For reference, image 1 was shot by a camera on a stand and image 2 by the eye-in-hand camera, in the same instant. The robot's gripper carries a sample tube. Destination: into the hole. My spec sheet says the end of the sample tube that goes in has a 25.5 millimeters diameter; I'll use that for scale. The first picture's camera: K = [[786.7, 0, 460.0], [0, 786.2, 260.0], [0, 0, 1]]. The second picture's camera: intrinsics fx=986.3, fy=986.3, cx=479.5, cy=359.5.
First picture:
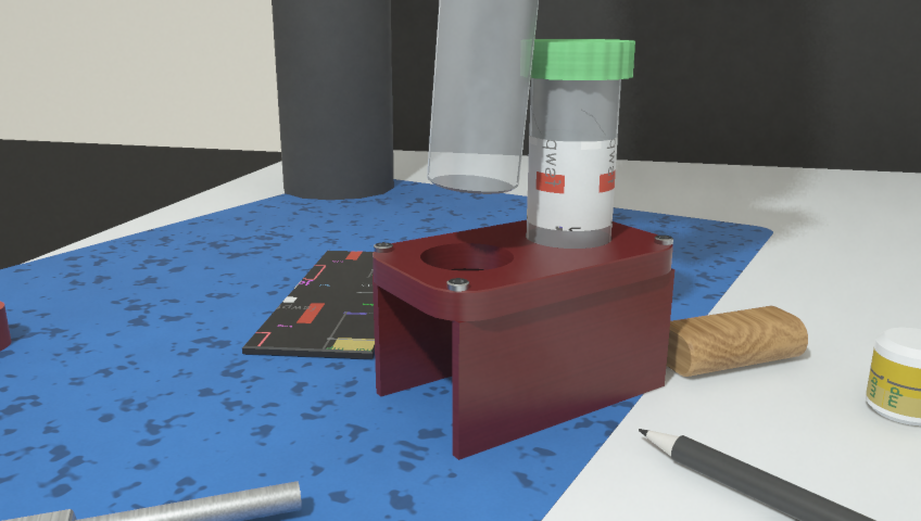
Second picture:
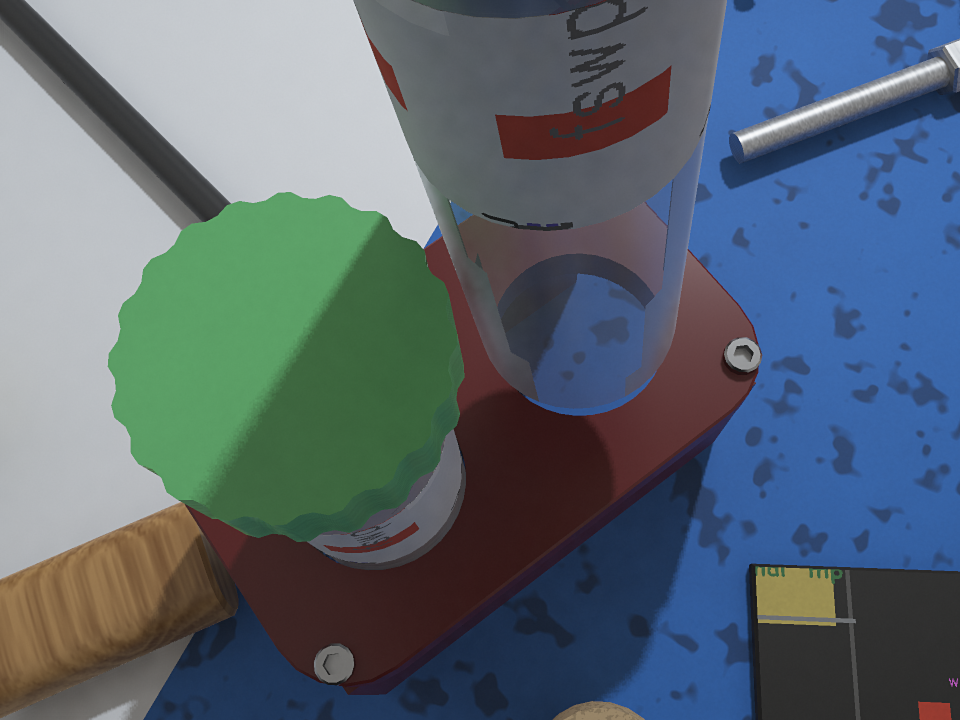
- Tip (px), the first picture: (472,183)
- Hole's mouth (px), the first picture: (467,256)
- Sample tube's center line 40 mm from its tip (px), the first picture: (486,34)
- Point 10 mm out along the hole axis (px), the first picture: (467,221)
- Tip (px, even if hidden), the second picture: (576,317)
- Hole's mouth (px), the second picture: (578,332)
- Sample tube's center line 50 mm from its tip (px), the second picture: (553,99)
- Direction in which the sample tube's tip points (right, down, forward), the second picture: [0.13, 0.32, 0.94]
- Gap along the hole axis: 19.5 mm
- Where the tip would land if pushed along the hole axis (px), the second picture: (571,364)
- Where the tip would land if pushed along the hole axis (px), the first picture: (472,251)

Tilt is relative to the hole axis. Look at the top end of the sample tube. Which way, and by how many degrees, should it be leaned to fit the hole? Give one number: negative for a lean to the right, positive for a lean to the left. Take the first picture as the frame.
+5°

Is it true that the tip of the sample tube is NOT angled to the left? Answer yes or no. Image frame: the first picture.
no

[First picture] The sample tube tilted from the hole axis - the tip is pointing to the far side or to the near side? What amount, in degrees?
Far side, 1 degree

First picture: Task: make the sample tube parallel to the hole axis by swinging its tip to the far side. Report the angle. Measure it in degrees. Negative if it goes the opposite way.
-1

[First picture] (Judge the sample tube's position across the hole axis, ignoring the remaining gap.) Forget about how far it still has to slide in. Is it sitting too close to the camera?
No

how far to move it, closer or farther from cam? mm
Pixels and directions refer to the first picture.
closer, 5.0 mm

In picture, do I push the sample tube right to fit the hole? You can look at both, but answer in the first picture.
No

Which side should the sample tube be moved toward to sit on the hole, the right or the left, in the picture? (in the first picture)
left

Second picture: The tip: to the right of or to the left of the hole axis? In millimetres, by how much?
Left, 0.5 mm

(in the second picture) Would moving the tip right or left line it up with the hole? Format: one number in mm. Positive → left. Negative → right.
-0.5
